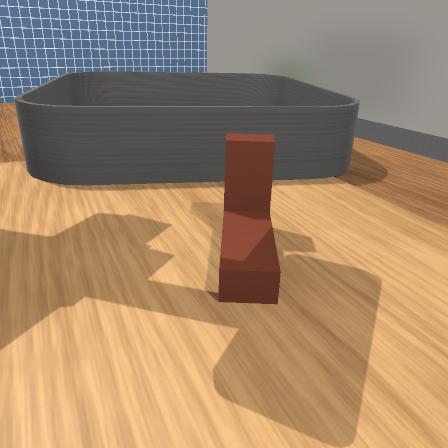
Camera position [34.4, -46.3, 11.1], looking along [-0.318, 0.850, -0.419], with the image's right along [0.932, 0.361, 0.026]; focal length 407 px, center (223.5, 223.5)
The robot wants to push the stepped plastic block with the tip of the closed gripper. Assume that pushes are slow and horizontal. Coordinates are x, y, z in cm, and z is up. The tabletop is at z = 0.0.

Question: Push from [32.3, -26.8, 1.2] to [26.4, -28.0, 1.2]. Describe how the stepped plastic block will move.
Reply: It slides, and turns clockwise by about 50° (seen from above).
